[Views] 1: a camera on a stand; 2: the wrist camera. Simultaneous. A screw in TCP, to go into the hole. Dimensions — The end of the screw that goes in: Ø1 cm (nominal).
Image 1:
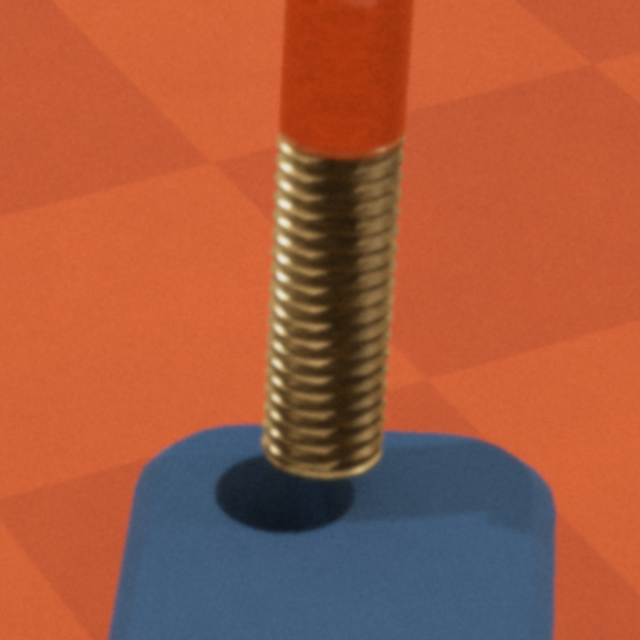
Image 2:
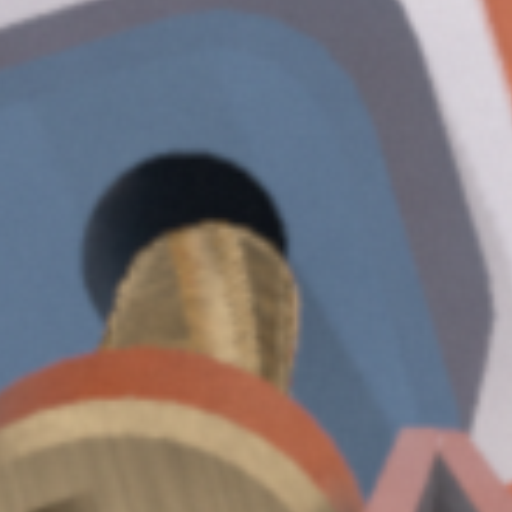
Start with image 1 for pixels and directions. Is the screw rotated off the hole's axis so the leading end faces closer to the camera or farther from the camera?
closer
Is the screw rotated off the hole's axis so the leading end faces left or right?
left
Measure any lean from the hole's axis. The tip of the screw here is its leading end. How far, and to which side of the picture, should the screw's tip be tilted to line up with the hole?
2° to the right
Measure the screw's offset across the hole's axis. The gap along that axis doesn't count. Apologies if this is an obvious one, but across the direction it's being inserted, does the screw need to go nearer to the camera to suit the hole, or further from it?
nearer
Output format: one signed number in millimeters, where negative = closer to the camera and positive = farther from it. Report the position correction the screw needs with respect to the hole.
-1
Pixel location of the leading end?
(321, 452)
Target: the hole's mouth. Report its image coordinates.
(284, 492)
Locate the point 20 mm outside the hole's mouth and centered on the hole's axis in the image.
(289, 287)
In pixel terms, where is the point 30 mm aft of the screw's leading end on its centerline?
(342, 121)
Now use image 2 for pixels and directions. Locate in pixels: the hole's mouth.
(185, 255)
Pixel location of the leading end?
(208, 314)
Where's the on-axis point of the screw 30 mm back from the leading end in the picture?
(168, 462)
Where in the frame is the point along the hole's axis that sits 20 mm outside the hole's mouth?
(125, 338)
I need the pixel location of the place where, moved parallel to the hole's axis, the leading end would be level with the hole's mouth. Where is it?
(217, 300)
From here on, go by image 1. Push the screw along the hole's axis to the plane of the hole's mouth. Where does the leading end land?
(320, 487)
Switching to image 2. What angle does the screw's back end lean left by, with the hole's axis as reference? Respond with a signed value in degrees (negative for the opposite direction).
-4
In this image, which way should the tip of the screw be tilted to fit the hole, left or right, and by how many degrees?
Right, 4 degrees
